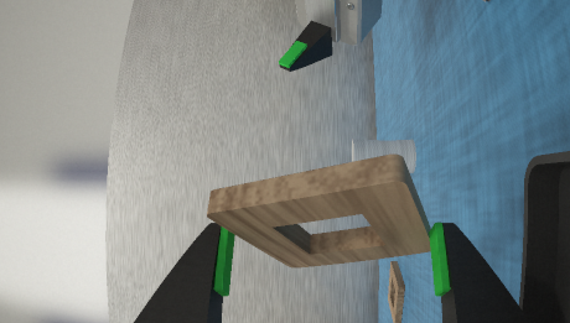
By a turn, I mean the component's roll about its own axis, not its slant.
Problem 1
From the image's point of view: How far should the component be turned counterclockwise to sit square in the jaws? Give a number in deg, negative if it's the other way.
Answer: -21.1
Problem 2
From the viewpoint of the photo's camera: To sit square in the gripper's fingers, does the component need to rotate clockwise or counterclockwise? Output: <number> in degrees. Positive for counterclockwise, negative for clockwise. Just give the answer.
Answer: -21.1
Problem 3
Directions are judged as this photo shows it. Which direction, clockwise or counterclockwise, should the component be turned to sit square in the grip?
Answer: clockwise
